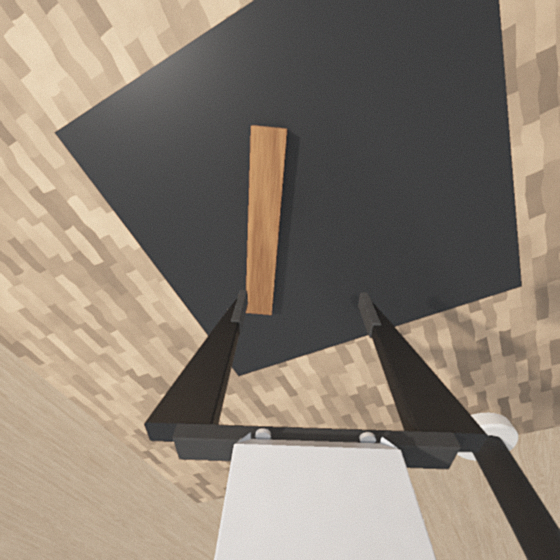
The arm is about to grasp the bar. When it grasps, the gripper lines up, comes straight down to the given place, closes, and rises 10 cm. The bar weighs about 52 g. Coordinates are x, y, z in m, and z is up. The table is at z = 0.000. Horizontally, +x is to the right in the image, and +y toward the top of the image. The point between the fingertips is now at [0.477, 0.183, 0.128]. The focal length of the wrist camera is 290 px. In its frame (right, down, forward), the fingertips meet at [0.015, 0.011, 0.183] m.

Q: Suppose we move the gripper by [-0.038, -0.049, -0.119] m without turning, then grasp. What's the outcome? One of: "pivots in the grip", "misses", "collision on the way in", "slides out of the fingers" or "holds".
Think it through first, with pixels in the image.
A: Open fingertips: [229, 273] and [294, 275]
Their height above the table: 0.009 m
Way in: clear.
The fingers overlap it by 0.007 m from their tips.
Width at the pads: 0.029 m
Once gripped, the pads press on it head-on.
Weight: about 52 g
Center of mass: [263, 233], 0.047 m horizontally from the middle of where it's gripped
The pads can hold that.
Answer: holds

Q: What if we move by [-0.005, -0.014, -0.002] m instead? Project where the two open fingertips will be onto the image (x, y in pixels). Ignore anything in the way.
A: [241, 312] and [347, 315]

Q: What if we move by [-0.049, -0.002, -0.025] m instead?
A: [184, 278] and [281, 280]
